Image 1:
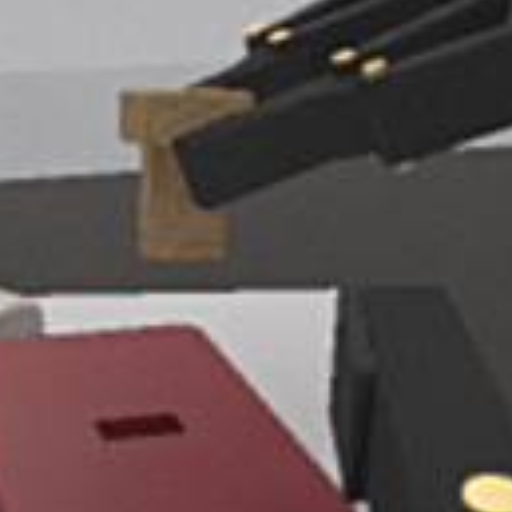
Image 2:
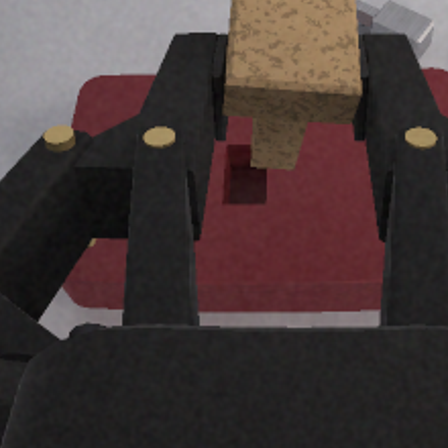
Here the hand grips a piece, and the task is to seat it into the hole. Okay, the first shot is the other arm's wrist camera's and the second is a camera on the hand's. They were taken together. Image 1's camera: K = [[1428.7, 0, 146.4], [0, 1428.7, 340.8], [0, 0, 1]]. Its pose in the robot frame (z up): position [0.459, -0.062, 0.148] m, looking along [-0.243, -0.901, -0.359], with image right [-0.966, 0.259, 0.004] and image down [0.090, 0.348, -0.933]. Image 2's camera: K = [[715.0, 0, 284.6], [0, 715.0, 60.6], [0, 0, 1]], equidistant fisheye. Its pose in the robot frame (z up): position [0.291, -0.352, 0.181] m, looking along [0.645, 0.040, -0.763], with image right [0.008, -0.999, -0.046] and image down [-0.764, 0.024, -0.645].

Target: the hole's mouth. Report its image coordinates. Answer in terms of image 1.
[139, 426]

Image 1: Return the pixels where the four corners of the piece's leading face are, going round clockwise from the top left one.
[144, 257], [207, 256], [217, 260], [152, 261]

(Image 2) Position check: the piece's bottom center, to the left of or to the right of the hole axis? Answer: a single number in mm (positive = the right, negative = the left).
7.6

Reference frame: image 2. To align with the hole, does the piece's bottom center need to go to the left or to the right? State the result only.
Left

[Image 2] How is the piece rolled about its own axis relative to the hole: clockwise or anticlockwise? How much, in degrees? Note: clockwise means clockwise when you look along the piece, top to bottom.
0 degrees

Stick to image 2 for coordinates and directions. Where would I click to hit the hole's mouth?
[245, 174]

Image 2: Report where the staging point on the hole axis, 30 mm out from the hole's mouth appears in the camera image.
[233, 106]

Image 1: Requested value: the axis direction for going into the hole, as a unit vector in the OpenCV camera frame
[0.00, 0.93, 0.36]

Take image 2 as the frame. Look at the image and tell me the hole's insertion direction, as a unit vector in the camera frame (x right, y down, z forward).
[0.05, 0.64, 0.76]

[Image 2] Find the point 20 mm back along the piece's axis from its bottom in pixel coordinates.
[284, 84]

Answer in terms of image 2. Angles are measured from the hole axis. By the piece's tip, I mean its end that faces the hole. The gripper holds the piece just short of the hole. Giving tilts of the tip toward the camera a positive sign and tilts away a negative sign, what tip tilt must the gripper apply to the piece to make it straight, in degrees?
+5°

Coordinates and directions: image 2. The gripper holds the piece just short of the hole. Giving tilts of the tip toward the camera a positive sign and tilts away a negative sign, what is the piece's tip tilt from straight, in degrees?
-5°

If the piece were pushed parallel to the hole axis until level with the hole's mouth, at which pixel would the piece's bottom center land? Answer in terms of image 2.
[280, 212]

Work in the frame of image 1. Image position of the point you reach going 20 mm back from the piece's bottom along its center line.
[182, 165]

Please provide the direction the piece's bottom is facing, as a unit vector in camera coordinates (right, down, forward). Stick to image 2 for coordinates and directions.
[-0.12, 0.59, 0.80]

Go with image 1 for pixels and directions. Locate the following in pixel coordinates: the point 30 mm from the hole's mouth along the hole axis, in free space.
[139, 295]

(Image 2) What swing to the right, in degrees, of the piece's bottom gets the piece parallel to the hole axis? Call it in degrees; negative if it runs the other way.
9

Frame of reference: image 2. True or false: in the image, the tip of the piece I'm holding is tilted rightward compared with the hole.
False

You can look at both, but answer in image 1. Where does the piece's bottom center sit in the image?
[180, 258]

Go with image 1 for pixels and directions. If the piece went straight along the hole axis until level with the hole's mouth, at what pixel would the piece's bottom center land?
[178, 404]

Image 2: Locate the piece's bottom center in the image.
[272, 137]

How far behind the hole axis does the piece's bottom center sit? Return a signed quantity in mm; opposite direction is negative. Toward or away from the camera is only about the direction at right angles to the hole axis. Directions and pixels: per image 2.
-12.8

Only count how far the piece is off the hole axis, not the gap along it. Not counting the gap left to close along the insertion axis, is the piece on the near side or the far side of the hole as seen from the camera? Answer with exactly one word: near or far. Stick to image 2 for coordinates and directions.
near

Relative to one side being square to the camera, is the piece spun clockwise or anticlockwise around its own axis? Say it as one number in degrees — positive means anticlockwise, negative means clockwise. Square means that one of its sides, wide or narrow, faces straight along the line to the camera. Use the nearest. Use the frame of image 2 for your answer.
9

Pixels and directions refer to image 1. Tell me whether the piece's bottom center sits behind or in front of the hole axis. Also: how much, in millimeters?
12.2 mm behind

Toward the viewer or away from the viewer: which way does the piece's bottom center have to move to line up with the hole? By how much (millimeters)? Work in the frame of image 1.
12.2 mm toward
